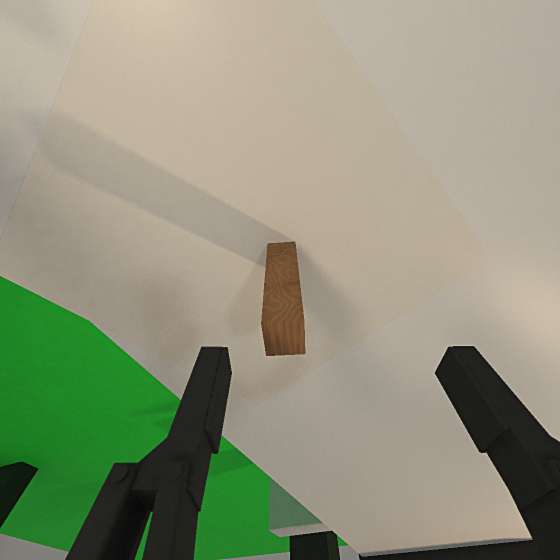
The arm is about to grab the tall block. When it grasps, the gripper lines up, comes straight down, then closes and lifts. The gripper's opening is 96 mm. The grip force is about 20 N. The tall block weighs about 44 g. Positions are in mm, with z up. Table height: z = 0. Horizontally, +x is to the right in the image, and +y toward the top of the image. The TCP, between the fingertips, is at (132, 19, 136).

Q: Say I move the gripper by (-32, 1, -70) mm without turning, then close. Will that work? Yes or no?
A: No
